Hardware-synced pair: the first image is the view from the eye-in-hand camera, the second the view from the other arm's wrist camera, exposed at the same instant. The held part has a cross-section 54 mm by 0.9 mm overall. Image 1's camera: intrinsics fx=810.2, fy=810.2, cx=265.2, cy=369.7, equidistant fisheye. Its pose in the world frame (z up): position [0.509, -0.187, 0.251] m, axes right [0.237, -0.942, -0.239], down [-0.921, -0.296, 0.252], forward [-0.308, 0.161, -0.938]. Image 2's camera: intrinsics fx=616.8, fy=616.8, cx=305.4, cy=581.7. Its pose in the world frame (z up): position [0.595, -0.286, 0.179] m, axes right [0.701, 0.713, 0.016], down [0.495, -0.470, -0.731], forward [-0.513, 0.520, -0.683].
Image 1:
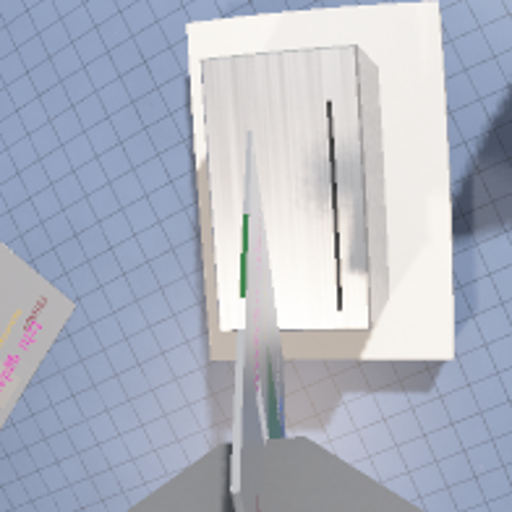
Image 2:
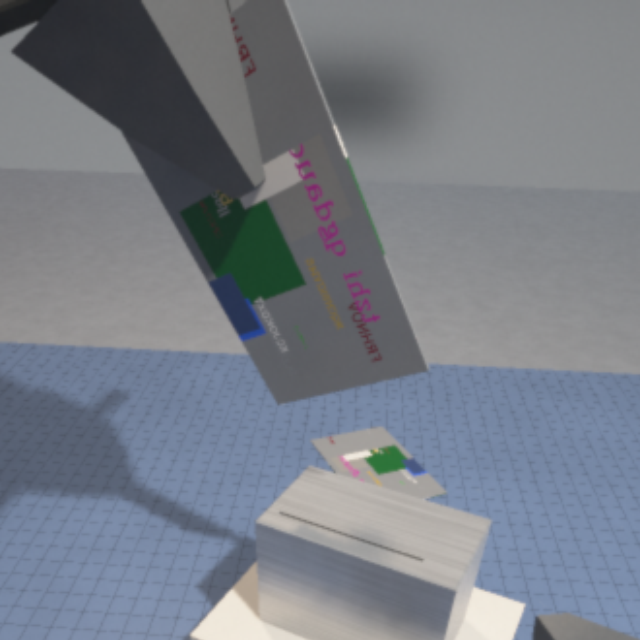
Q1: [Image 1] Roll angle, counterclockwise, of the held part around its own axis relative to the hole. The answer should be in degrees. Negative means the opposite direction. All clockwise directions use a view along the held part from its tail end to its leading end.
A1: 0.0

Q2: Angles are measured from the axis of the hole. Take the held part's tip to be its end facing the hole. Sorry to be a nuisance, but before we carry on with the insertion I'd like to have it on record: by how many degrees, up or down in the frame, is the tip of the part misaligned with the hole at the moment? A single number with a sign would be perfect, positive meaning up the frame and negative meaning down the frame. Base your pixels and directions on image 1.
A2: +24.7°

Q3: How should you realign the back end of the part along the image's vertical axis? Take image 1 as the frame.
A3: Tilt it up

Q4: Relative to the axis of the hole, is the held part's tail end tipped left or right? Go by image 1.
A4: right

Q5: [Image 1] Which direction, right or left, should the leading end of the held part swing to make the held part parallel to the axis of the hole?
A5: right

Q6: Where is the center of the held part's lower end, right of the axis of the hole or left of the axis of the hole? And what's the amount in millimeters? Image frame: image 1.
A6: left, 6 mm

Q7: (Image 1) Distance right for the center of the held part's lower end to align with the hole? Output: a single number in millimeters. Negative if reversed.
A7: +6

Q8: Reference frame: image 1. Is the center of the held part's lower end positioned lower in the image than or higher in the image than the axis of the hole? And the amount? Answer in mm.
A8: lower, 7 mm

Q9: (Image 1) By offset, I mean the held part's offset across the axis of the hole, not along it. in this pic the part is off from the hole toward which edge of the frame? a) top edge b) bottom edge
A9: b
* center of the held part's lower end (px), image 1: (266, 255)
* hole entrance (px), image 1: (334, 207)
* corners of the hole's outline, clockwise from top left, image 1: (326, 104), (331, 104), (342, 308), (337, 308)
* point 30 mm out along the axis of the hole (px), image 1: (313, 214)
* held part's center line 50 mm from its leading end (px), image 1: (267, 431)
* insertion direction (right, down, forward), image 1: [0.24, -0.25, 0.94]
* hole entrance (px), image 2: (347, 535)
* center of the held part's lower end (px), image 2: (347, 389)
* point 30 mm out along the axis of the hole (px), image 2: (353, 459)
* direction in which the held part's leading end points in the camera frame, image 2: [0.46, 0.67, 0.58]
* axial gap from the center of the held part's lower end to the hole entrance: 49 mm
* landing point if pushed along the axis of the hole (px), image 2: (338, 520)
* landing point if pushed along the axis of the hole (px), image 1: (312, 233)
